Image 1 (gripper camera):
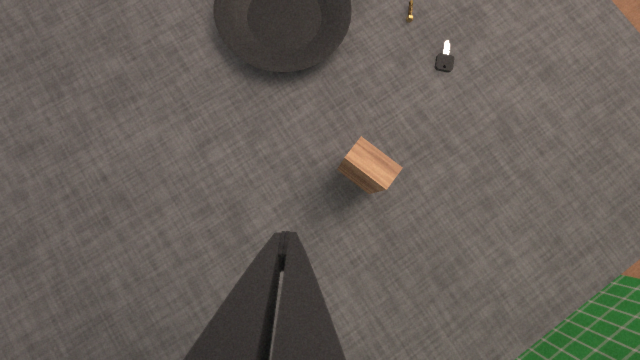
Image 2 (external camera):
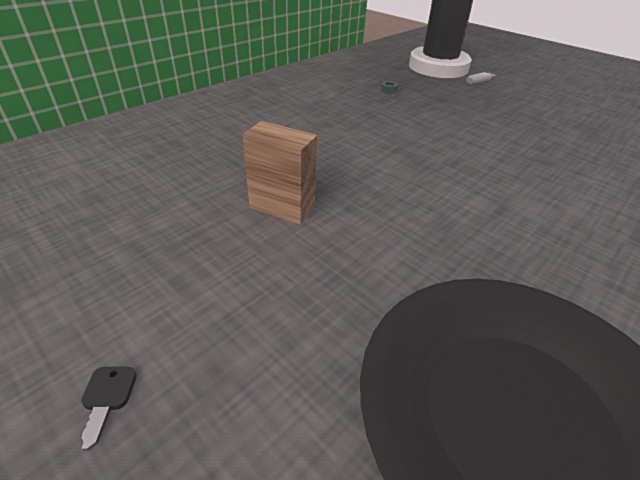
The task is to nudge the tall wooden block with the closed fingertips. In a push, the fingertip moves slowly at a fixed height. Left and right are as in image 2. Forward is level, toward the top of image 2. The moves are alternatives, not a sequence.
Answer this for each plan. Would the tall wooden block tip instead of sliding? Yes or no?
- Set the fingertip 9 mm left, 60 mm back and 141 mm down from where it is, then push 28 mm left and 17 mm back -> No
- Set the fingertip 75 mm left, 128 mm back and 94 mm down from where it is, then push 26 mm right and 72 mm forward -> Yes
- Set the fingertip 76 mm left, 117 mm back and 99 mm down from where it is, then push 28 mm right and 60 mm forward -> Yes
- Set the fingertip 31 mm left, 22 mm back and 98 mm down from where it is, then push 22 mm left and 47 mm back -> Yes
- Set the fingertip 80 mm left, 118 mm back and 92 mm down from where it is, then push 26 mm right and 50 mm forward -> Yes
